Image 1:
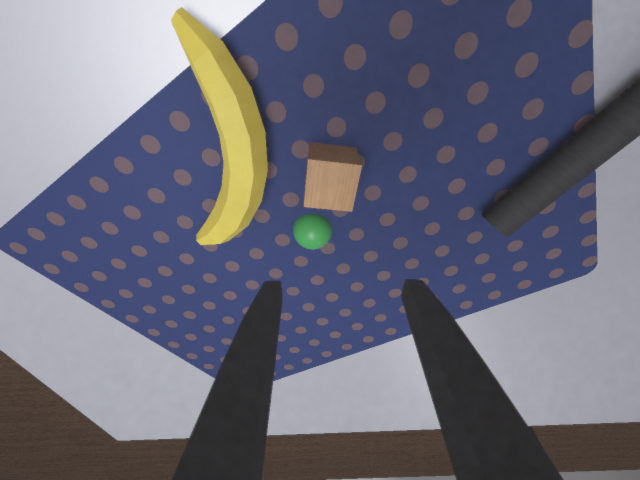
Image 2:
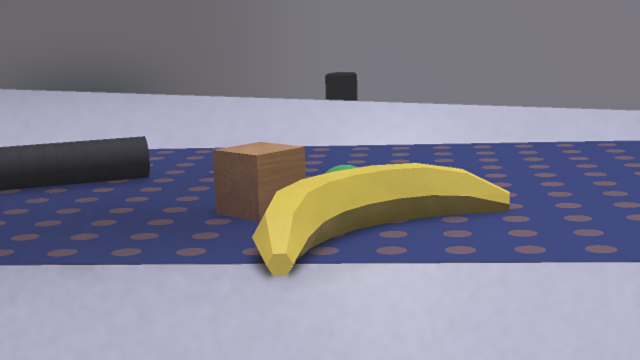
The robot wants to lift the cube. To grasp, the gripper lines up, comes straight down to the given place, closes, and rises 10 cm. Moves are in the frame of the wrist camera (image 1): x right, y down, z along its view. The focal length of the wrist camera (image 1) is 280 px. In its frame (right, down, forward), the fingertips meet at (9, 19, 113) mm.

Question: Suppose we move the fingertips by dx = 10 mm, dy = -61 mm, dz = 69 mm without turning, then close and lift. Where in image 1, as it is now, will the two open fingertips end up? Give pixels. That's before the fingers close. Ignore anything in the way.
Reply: (311, 175) and (386, 174)

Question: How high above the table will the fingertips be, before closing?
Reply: 16 mm

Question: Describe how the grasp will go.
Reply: A finger hits the cube on the way in.

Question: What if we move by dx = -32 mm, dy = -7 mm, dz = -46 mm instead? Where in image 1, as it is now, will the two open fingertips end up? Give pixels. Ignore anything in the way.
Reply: (120, 290) and (326, 288)

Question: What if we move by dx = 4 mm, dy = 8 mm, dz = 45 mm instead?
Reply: (300, 288) and (387, 288)
